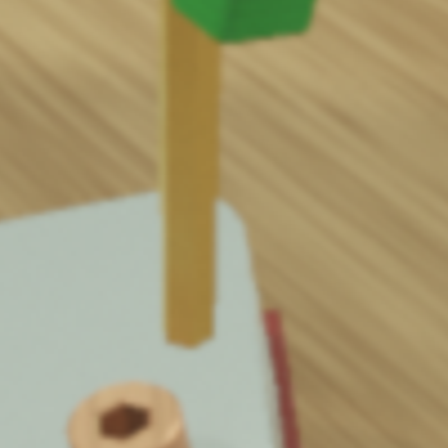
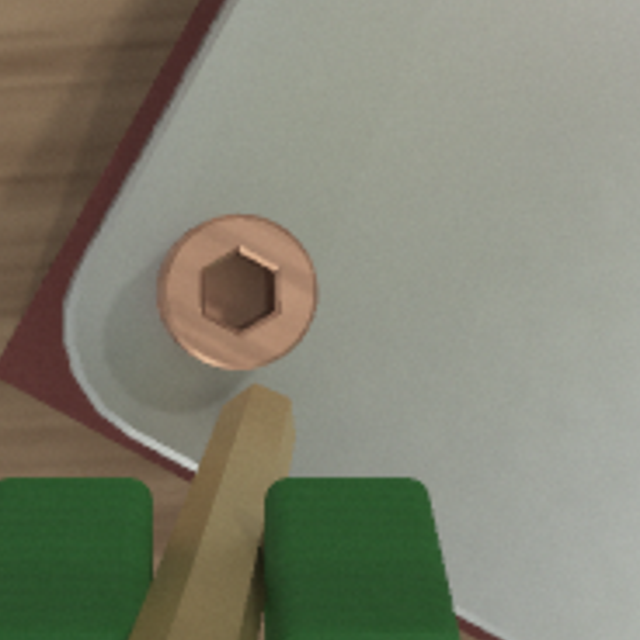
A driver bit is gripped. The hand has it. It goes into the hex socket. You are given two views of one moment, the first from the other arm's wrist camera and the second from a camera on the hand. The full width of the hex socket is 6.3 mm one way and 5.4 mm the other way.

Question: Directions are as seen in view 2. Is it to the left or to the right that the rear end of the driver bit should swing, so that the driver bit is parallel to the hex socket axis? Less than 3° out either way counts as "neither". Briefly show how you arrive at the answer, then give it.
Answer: Tip at (259, 420)
50 mm back along its center line: (210, 592)
If it were straight, that would be at (364, 480)
The difference has a component of 152.2 px to the left
At about 19.34 px/mm, that's 152.2 / 19.34 = 7.9 mm
Its rear end leans asin(7.9 / 50) = 9° that way, so its tip points to the right
Final answer: right

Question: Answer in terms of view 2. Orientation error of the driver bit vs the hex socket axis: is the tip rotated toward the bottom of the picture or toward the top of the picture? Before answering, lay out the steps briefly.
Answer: Tip at (259, 420)
50 mm back along its center line: (210, 592)
If it were straight, that would be at (364, 480)
The difference has a component of 112.0 px toward the bottom of the picture
At about 19.47 px/mm, that's 112.0 / 19.47 = 5.8 mm
Its rear end leans asin(5.8 / 50) = 7° that way, so its tip points toward the top of the picture
Final answer: up

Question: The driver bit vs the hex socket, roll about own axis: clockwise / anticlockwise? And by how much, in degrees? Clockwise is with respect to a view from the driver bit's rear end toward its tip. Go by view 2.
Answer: 6° anticlockwise

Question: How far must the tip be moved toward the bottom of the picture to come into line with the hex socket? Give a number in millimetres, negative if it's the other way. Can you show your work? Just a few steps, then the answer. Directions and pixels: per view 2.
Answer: Tip at (259, 420), hex socket at (240, 291)
Gap along the axis ≈ 5.2 mm
Pushed straight in, it lands at (252, 416)
Its miss has a component of 124.5 px toward the bottom of the picture
Scale that way ≈ 12.88 px/mm
Offset = 124.5 / 12.88 = 9.7 mm
Final answer: -9.7

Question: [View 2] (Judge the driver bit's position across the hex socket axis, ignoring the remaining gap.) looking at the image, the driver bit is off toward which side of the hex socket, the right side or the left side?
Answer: the right side

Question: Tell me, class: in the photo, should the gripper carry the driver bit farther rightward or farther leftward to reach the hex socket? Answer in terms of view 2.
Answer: It should carry it farther leftward.
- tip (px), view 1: (187, 333)
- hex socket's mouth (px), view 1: (122, 418)
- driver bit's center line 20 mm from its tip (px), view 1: (189, 183)
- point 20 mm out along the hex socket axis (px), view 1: (82, 269)
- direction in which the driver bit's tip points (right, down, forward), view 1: [0.10, 0.69, 0.72]
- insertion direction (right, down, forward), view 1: [0.27, 0.72, 0.64]
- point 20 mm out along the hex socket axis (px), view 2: (269, 292)
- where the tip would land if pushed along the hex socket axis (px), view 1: (196, 370)

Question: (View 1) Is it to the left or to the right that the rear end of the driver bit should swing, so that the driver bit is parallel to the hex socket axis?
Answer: left

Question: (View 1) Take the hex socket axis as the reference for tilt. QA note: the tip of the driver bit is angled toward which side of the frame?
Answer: Left
